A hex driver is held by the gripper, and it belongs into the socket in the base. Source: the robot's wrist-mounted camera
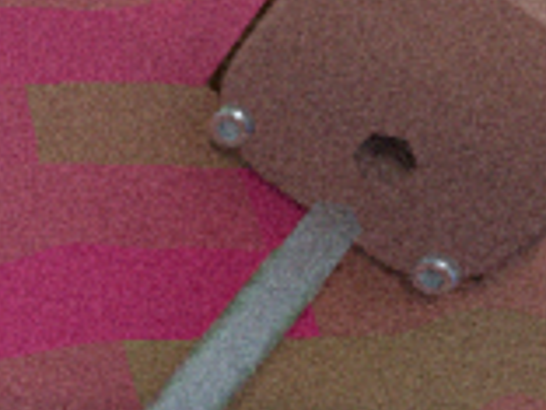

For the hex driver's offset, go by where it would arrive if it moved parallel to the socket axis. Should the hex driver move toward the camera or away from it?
toward

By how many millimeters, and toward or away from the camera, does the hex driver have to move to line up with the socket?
2.1 mm toward the camera.

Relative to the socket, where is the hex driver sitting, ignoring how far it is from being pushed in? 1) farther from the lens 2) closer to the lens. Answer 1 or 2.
1
